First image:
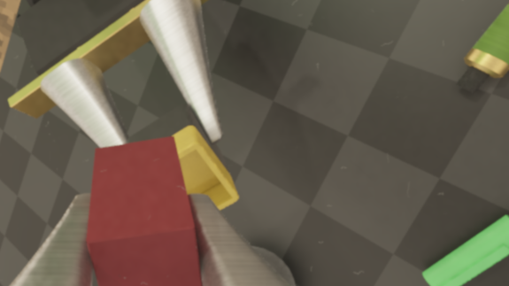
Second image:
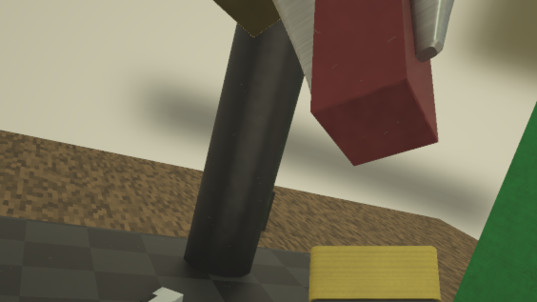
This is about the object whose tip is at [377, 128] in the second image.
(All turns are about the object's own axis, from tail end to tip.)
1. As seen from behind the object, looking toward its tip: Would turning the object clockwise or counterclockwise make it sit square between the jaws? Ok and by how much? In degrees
clockwise, 10 degrees

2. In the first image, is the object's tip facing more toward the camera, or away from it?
away
